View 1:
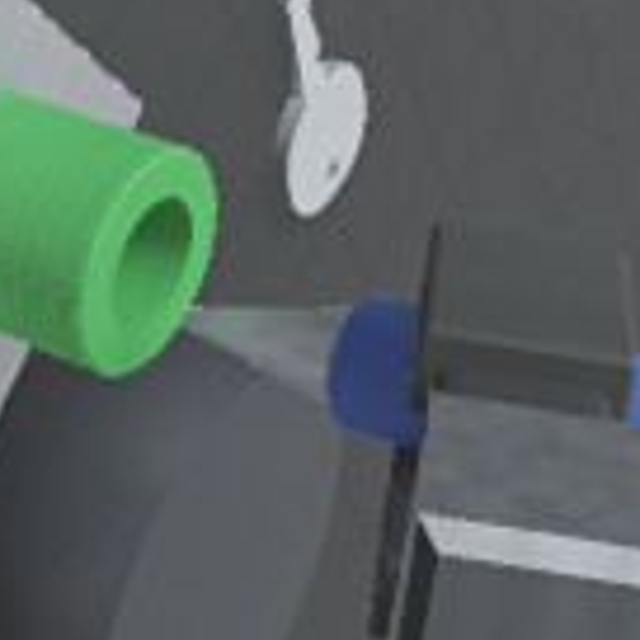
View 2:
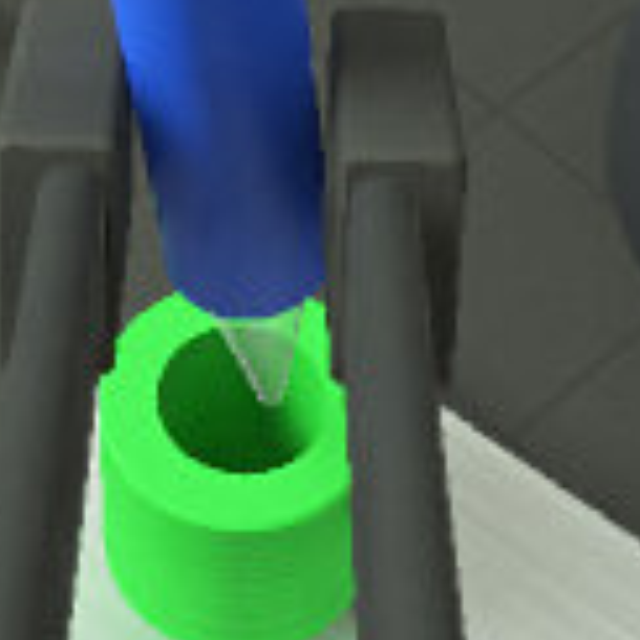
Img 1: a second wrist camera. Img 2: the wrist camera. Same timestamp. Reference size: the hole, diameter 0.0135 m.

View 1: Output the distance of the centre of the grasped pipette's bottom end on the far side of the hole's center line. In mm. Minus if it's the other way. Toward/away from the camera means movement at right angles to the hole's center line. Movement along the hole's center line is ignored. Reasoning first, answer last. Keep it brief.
View 1: tip at (182, 316), hole at (153, 263)
View 2: tip at (272, 395), hole at (242, 397)
Let g be the gap along the axis, d the offset away from view 1's camera, and s the offset downward in view 1
s ≈ 3.6 mm
In view 1 it looks 4.2 mm out along the axis: 0.89 g + 0.46 d - 0.01 s = 4.2
In view 2 it looks 2.3 mm across the axis (right is positive): 0.49 d + 0.87 s = 2.3
Solving: g = 5.6 mm, d = -1.7 mm
=> -1.7

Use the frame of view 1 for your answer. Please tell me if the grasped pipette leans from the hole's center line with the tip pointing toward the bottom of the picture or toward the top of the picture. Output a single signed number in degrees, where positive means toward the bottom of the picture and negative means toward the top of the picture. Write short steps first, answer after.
Tip at (182, 316)
20 mm back along its center line: (375, 365)
If it were straight, that would be at (372, 389)
The difference has a component of 24.2 px toward the top of the picture
At about 11.49 px/mm, that's 24.2 / 11.49 = 2.1 mm
Its rear end leans asin(2.1 / 20) = 6° that way, so its tip points toward the bottom of the picture
=> 6

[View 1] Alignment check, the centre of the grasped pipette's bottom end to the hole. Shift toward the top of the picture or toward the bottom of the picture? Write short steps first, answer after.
Tip at (182, 316), hole at (153, 263)
Gap along the axis ≈ 5.7 mm
Pushed straight in, it lands at (131, 296)
Its miss has a component of 38.6 px toward the bottom of the picture
Scale that way ≈ 10.79 px/mm
Offset = 38.6 / 10.79 = 3.6 mm
=> Up
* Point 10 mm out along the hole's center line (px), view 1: (243, 297)
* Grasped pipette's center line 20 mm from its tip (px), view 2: (247, 237)
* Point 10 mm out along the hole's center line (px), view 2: (245, 325)
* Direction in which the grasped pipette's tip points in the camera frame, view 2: [0.13, 0.74, 0.66]
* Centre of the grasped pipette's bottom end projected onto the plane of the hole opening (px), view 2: (270, 435)
